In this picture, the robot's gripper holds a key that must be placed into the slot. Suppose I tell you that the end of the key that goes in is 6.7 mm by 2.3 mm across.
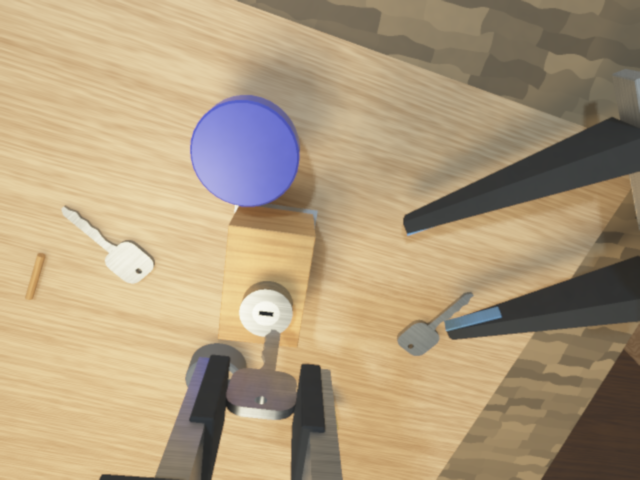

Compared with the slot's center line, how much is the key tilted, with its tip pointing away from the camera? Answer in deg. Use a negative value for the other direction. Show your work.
Tip at (273,331)
50 mm back along its center line: (260,401)
If it were straight, that would be at (264,411)
The difference has a component of 9.5 px towards the camera
At about 2.52 px/mm, that's 9.5 / 2.52 = 3.8 mm
Its tail end leans asin(3.8 / 50) = 4° that way, so its tip points away from the camera
=> +4

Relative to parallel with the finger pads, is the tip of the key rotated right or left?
right

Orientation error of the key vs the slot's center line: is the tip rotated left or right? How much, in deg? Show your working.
Tip at (273,331)
50 mm back along its center line: (260,401)
If it were straight, that would be at (264,411)
The difference has a component of 5.2 px left
At about 3.07 px/mm, that's 5.2 / 3.07 = 1.7 mm
Its tail end leans asin(1.7 / 50) = 2° that way, so its tip points right
=> right, 2°

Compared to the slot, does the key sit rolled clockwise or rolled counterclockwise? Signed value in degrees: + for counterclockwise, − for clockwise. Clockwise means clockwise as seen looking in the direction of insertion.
+1

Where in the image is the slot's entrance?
(266,313)

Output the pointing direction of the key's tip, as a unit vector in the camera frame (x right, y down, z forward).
[-0.02, -0.25, 0.97]

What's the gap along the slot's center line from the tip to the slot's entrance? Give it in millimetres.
15.5 mm
